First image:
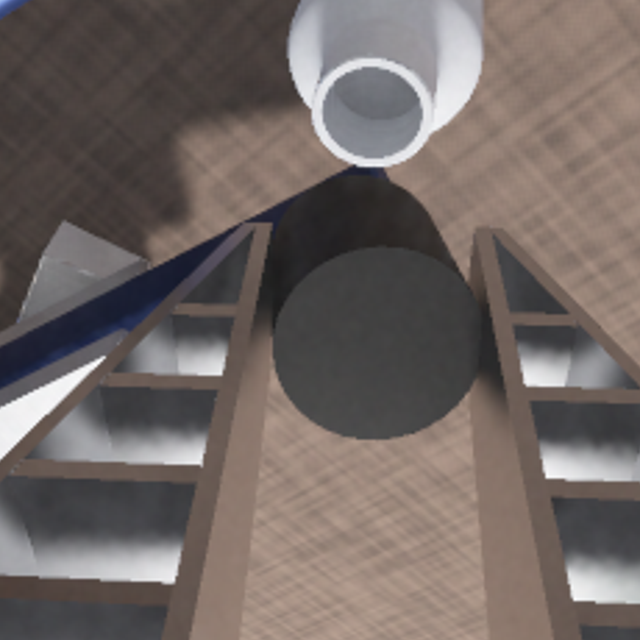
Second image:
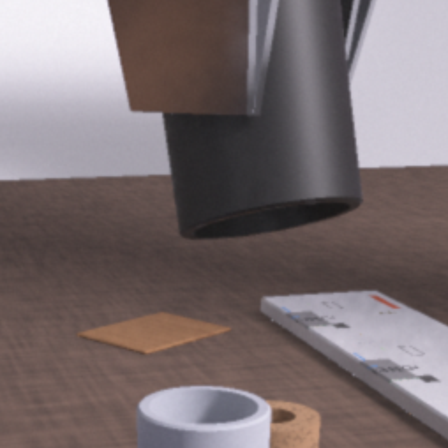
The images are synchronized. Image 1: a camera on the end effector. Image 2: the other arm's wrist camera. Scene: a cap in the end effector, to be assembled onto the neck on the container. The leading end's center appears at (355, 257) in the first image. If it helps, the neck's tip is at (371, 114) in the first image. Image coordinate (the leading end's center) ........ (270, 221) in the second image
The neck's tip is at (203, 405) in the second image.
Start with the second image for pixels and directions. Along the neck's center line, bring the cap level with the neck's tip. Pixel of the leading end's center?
(260, 414)
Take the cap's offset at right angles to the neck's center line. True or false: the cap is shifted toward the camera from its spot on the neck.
True
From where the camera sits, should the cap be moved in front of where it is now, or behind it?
behind
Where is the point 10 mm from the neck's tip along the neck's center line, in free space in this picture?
(205, 328)
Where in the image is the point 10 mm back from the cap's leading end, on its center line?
(258, 130)
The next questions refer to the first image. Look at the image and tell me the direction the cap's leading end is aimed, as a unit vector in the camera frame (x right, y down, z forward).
[-0.04, -0.39, 0.92]
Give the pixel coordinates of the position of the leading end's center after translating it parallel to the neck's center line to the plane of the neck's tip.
(372, 163)
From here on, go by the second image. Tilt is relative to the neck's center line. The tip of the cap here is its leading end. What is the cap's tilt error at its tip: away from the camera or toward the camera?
The tip is off by 17° toward the camera.
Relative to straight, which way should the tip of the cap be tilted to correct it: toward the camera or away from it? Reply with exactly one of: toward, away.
away
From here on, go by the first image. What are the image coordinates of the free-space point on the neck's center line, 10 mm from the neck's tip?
(364, 149)
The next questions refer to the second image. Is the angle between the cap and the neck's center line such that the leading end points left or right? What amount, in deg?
Right, 10°
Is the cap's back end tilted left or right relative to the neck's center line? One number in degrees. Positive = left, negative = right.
10
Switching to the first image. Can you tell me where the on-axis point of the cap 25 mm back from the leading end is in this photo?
(377, 341)
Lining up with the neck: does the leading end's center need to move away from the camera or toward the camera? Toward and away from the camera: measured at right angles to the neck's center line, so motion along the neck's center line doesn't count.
Toward
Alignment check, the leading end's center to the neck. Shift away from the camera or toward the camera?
Toward
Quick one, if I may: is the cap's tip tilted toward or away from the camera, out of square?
Away
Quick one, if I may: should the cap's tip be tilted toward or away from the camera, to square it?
Toward
